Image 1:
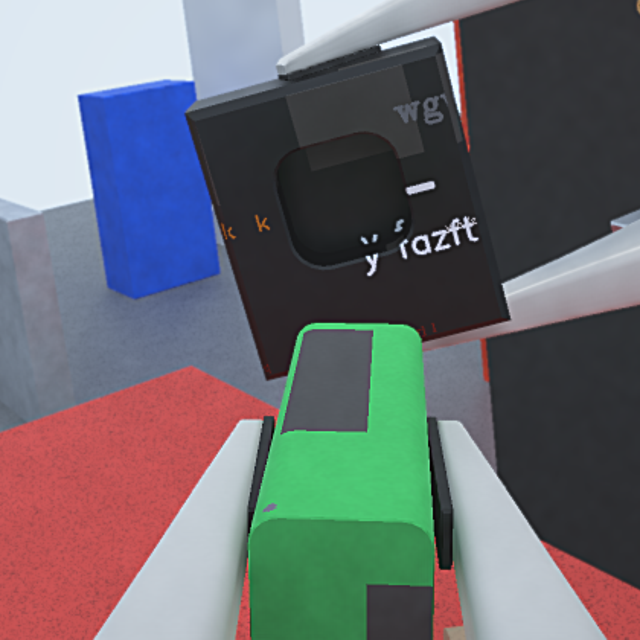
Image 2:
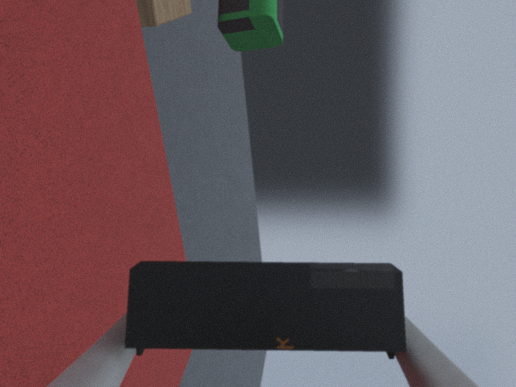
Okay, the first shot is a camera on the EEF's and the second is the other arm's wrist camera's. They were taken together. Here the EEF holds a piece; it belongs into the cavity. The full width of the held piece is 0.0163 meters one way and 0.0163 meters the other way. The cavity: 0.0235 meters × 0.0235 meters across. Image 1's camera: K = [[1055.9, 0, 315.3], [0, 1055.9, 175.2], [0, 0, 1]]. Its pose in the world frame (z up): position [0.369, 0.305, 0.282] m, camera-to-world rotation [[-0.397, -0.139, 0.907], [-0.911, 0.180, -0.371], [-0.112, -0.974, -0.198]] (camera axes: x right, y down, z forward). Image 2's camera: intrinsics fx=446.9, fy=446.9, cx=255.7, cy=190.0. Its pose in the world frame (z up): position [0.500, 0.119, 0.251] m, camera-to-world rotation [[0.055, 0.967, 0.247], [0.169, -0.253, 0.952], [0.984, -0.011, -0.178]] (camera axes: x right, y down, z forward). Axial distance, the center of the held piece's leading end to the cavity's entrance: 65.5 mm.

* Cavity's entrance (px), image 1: (343, 201)
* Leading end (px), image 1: (359, 381)
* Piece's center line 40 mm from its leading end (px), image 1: (344, 557)
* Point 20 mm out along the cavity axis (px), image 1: (343, 229)
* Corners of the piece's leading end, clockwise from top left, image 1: (296, 322), (422, 324), (420, 440), (298, 437)
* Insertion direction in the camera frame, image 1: [0.03, -0.22, 0.98]
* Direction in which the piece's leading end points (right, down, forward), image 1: [0.07, -0.22, 0.97]
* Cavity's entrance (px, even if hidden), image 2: (280, 264)
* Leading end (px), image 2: (251, 34)
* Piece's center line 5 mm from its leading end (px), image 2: (251, 19)
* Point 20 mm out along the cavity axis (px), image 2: (280, 189)
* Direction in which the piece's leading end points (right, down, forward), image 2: [-0.01, 0.97, -0.23]
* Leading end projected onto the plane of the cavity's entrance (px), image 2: (248, 264)
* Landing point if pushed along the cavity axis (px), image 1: (355, 242)
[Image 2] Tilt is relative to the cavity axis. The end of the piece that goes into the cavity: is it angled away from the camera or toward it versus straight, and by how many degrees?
Toward the camera, 3°
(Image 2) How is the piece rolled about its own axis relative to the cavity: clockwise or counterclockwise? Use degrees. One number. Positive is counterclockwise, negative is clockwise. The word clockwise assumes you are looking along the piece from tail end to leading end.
-15
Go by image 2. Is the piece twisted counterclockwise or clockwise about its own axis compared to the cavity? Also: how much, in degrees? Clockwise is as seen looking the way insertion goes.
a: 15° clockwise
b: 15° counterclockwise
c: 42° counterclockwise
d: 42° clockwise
a
